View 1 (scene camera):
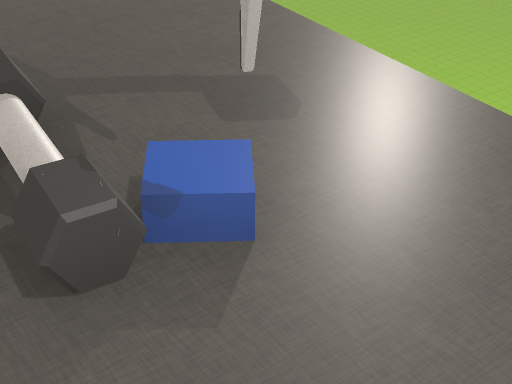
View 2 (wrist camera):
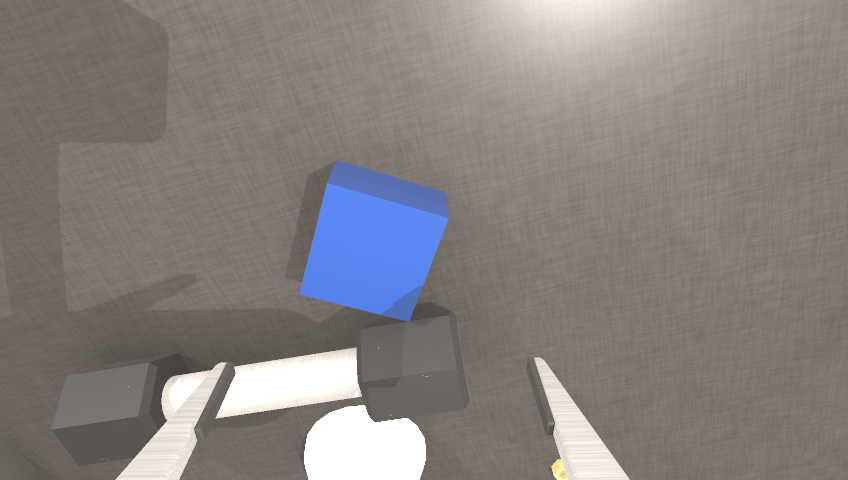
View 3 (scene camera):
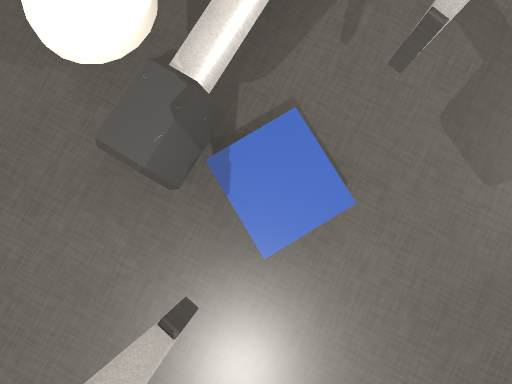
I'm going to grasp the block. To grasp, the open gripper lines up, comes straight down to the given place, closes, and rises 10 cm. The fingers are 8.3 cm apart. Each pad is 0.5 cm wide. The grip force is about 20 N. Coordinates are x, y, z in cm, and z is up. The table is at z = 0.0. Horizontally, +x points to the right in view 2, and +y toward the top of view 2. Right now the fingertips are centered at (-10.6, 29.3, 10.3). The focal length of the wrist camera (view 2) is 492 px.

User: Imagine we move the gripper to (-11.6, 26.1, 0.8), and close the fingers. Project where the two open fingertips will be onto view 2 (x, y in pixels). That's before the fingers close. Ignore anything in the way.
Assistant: (288, 283) and (458, 281)

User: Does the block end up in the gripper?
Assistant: No

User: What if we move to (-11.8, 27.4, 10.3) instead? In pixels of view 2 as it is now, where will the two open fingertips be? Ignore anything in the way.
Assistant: (204, 416) and (479, 411)

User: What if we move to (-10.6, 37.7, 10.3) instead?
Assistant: (163, 53) and (564, 51)
